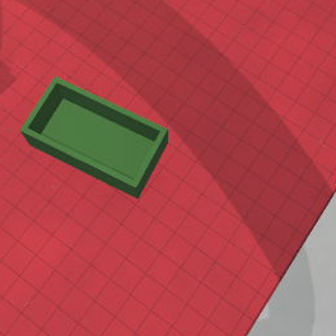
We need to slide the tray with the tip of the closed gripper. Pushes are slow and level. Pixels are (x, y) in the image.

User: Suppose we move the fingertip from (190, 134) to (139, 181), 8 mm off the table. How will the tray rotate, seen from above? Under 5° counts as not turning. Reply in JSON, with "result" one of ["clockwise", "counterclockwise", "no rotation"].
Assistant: {"result": "clockwise"}
